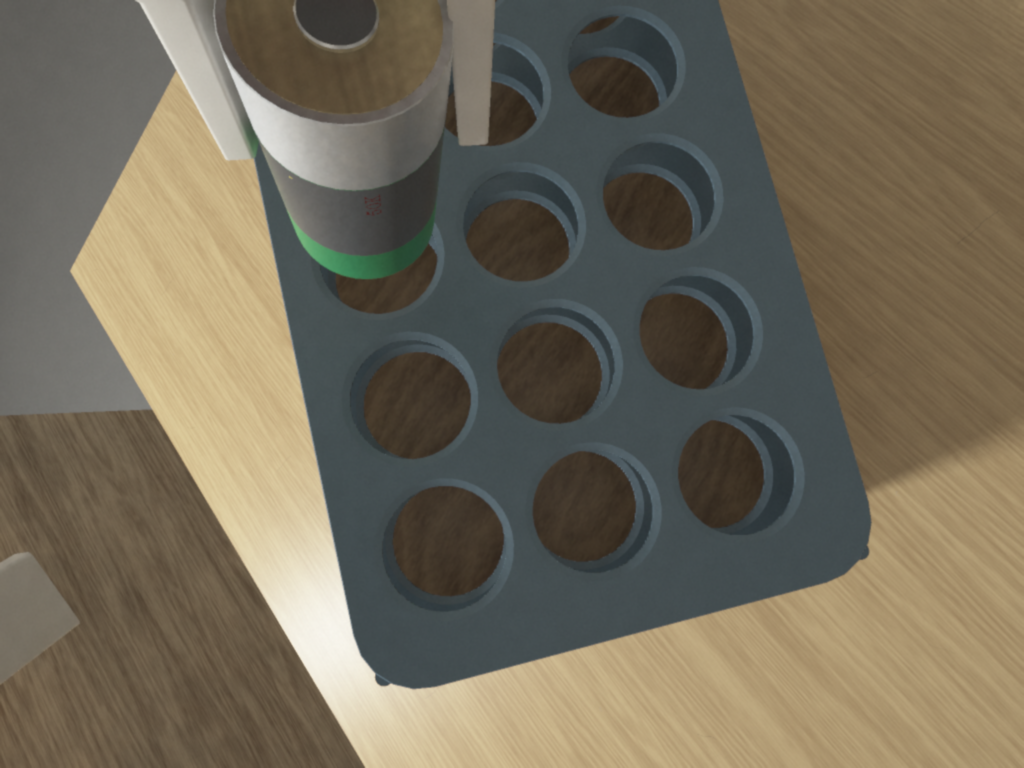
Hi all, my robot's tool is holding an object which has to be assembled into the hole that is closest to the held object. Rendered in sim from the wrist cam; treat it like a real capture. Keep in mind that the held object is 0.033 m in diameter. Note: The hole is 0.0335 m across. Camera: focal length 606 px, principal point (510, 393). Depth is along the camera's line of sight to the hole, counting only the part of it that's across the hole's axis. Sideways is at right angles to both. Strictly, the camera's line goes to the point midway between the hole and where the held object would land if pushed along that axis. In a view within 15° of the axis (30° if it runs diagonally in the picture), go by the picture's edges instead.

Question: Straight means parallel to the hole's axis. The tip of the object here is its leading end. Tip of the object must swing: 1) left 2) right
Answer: 2
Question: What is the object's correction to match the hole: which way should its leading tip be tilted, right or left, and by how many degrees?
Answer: Right, 8 degrees
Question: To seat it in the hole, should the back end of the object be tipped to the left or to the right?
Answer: left
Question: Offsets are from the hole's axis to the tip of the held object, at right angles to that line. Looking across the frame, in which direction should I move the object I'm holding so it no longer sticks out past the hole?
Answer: To the left.
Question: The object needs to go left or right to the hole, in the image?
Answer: Left
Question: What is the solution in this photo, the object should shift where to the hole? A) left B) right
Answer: A
